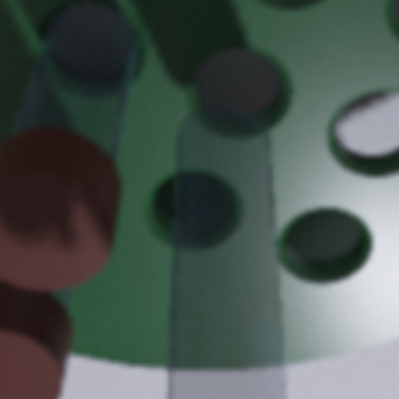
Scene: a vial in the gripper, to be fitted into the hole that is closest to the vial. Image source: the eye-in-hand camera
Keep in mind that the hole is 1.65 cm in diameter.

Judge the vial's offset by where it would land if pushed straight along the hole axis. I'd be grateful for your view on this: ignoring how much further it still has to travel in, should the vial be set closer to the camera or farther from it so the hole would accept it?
closer

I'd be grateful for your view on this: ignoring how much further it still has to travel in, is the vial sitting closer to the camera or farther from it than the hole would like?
farther

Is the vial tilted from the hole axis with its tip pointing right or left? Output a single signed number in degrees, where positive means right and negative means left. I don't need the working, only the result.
-1

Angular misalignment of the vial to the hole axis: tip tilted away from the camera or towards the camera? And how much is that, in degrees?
11° towards

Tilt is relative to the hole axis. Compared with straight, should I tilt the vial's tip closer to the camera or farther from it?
Farther from the camera.

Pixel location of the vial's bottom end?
[223, 134]

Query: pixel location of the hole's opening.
[239, 93]

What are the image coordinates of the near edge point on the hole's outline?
[239, 52]

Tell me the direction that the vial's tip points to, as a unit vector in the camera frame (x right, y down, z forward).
[-0.01, -0.66, 0.75]

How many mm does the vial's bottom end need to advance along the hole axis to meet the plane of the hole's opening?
11 mm

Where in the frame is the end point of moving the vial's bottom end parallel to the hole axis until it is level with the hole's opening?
[224, 103]

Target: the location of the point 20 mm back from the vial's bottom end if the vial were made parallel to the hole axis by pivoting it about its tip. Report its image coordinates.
[223, 202]

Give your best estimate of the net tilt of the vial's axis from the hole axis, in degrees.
11
